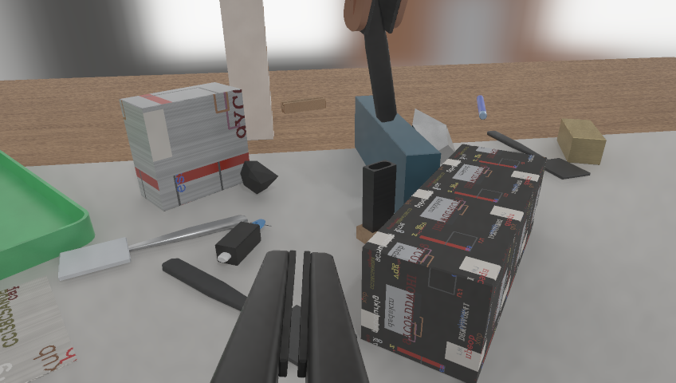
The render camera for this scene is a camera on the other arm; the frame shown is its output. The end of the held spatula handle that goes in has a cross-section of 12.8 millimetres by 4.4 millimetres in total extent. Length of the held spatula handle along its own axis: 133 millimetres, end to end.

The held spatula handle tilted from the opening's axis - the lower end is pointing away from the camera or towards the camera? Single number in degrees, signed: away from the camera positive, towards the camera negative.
11
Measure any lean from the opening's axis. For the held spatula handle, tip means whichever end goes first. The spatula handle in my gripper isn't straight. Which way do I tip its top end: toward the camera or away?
Away from the camera.
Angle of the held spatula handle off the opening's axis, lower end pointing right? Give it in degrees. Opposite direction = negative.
9
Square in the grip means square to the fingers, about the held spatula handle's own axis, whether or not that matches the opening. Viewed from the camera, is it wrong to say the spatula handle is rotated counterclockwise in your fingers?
Yes
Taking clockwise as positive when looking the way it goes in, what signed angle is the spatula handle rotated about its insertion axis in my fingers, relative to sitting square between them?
30°
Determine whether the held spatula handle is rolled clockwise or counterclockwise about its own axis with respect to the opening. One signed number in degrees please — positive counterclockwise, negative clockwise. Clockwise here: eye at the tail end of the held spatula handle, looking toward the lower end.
-36
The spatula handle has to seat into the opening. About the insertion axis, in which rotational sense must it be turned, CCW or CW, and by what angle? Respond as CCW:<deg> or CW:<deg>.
CCW:36
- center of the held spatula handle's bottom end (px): [387, 120]
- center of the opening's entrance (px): [379, 165]
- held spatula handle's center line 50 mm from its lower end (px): [375, 39]
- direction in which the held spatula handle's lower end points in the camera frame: [0.19, 0.80, 0.57]
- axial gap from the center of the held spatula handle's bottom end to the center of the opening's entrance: 29.3 mm
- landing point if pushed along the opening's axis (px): [385, 165]
